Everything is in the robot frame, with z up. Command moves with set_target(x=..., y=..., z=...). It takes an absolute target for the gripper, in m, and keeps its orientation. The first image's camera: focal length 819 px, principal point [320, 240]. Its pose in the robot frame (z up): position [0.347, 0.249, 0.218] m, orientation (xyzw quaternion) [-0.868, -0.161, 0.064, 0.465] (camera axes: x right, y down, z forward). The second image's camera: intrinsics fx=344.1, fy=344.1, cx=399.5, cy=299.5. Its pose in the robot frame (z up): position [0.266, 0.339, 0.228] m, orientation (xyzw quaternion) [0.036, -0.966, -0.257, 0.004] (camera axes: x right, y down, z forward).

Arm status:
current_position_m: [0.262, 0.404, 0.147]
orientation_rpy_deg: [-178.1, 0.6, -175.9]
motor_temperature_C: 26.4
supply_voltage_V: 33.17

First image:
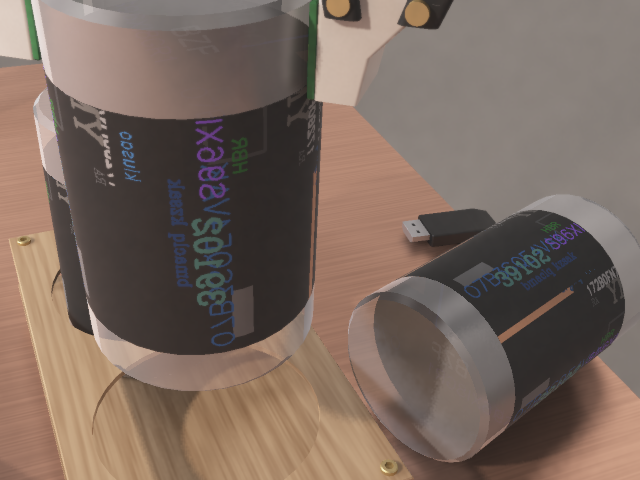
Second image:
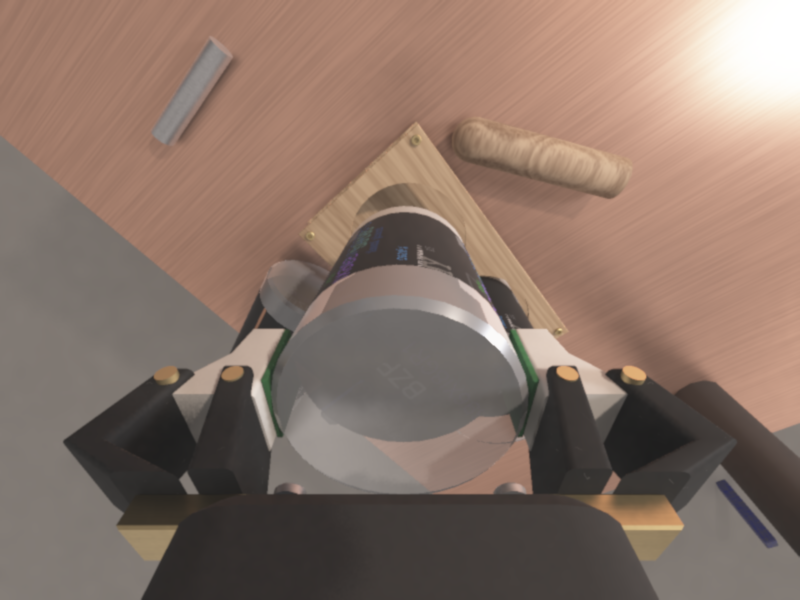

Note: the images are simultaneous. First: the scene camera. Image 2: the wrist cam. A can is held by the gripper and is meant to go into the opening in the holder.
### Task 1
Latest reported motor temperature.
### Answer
26.4 C
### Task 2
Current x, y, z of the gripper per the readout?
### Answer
[0.262, 0.404, 0.147]
